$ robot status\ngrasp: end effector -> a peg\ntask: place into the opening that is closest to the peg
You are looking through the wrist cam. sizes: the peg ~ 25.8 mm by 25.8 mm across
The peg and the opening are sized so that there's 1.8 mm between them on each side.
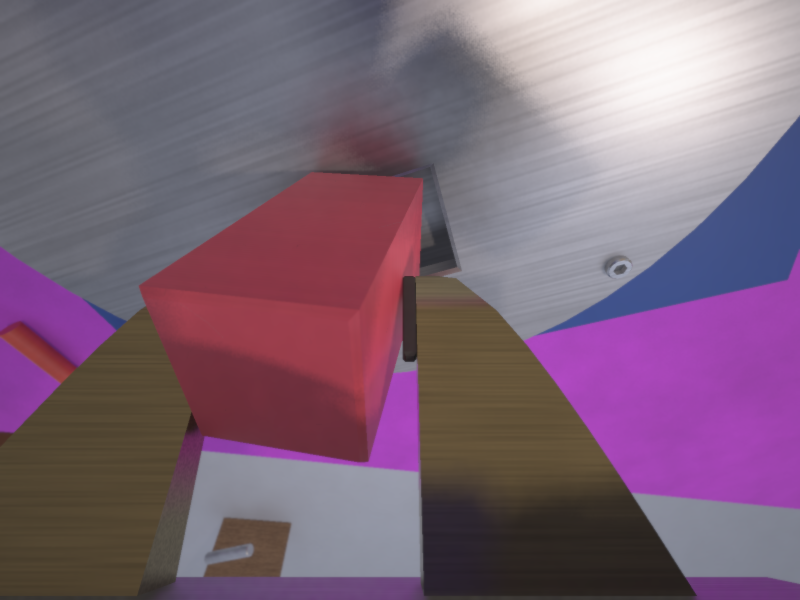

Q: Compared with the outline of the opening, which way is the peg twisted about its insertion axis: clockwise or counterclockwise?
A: It's twisted clockwise.
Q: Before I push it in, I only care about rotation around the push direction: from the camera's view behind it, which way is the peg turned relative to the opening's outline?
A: Clockwise
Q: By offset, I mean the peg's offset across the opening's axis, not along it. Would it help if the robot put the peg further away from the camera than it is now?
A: Yes
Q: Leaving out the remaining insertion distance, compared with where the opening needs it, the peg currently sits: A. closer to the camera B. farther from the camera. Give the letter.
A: A
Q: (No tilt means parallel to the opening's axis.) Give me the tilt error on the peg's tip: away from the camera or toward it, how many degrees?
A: Away from the camera, 4°
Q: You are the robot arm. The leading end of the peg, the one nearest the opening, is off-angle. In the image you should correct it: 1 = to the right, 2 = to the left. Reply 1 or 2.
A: 2
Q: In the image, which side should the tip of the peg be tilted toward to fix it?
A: Left
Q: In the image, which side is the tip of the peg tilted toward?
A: Right
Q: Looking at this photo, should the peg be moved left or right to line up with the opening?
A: It should be moved right.
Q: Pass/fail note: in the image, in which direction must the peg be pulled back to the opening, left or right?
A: Right
